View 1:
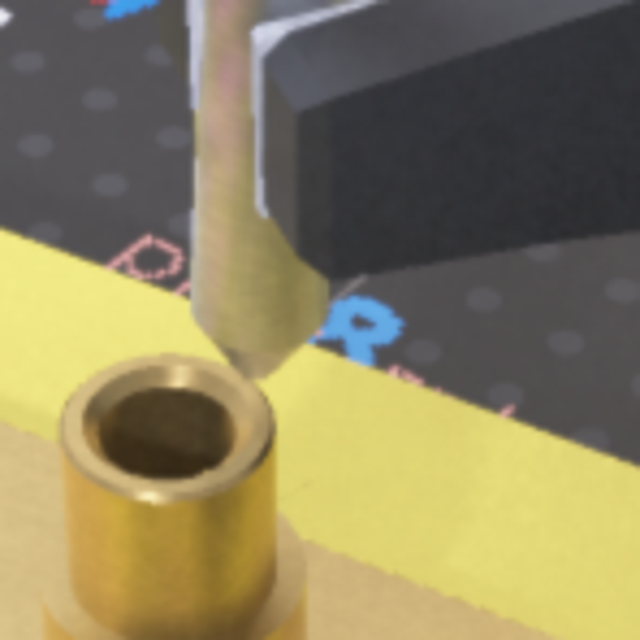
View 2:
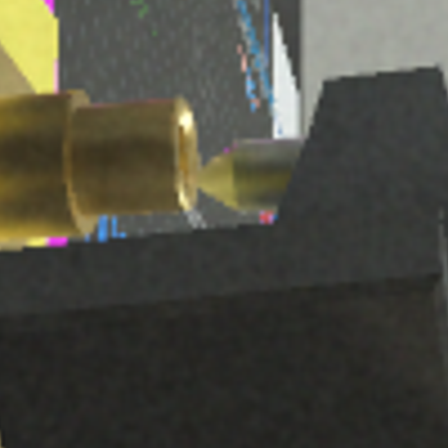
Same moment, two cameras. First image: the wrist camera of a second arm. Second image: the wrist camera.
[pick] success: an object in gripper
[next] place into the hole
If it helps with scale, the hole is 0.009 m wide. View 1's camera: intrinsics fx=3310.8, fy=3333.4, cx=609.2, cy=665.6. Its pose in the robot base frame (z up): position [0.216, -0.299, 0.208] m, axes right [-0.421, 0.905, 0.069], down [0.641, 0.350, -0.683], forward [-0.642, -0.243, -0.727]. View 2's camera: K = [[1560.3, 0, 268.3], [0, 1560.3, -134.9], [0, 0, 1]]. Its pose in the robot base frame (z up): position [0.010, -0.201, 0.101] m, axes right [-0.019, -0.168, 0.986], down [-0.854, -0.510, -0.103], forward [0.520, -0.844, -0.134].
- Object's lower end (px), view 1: (254, 370)
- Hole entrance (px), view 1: (167, 421)
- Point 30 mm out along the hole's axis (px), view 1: (152, 39)
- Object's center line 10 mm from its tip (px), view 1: (261, 248)
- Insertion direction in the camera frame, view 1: [-0.07, 0.68, 0.73]
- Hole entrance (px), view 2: (187, 153)
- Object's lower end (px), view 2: (199, 179)
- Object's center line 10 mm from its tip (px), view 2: (279, 174)
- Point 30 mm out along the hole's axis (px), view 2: (427, 134)
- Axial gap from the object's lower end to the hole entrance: 2.3 mm
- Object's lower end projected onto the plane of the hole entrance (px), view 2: (180, 180)
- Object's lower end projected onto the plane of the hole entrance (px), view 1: (254, 396)
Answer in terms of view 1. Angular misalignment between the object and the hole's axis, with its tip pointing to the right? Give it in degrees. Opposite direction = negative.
-3
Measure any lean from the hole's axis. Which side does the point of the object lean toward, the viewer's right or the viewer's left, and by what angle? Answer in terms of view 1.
The viewer's left, 3°
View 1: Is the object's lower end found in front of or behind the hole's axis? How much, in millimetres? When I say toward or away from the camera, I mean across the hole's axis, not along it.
Behind, 2.3 mm
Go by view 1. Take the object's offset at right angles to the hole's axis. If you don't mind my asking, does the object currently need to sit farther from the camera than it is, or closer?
closer
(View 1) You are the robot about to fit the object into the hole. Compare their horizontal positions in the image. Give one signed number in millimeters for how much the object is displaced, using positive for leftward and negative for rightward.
-5.7 mm
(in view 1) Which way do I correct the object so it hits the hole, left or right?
left
